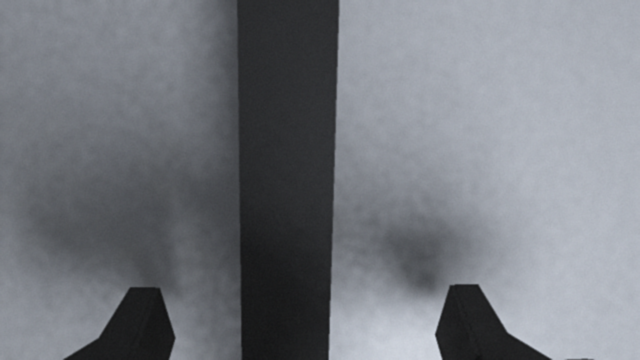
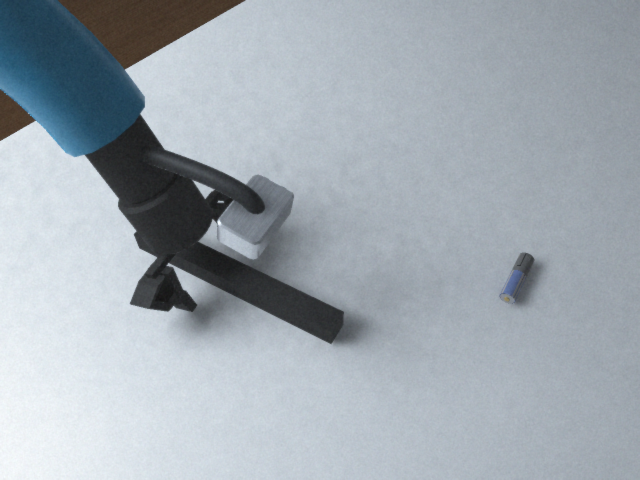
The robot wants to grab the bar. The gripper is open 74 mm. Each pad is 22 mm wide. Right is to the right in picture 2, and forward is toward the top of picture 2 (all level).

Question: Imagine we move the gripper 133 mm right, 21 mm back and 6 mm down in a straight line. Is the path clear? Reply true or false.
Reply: false
